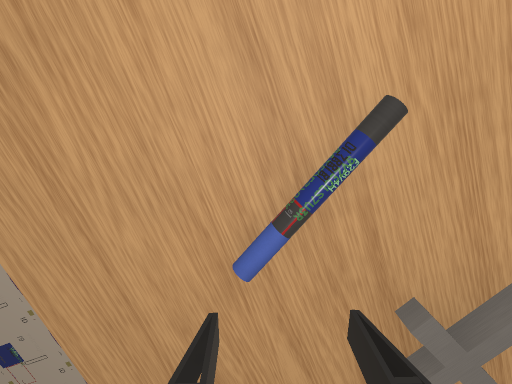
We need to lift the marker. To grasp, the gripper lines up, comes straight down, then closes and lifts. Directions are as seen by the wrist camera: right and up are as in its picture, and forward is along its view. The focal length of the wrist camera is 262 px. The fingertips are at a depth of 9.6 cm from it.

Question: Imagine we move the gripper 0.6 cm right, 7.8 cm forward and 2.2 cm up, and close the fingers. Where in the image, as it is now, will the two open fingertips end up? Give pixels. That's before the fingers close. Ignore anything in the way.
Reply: [245, 234] and [316, 233]

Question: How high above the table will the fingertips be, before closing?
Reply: 0.3 cm

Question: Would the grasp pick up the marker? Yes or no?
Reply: Yes

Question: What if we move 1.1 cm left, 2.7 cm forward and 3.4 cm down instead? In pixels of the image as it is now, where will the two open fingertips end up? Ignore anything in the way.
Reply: [204, 369] and [306, 366]

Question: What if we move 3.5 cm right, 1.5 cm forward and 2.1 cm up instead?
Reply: [306, 260] and [417, 258]
